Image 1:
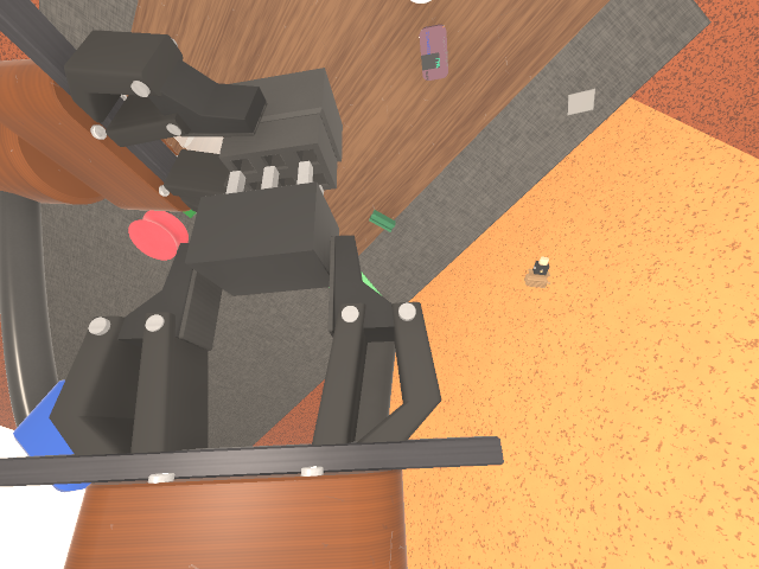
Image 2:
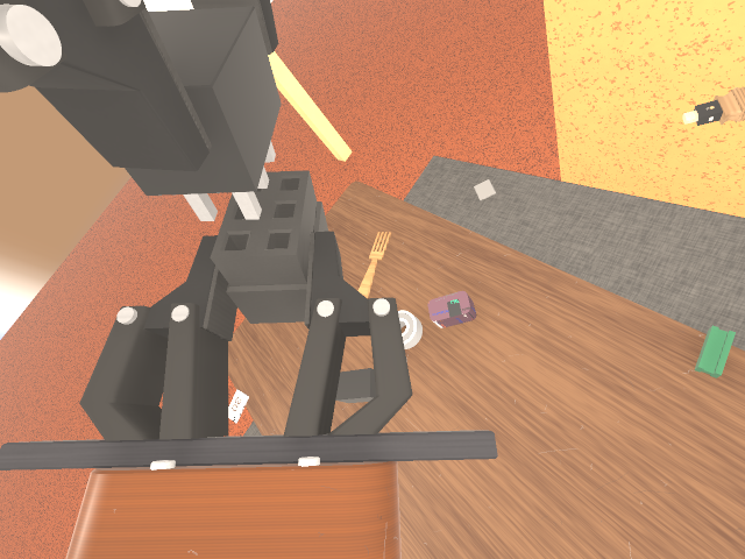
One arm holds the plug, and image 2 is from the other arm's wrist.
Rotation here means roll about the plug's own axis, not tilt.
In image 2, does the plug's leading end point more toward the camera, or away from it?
away

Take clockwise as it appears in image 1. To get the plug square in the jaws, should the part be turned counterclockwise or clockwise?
clockwise
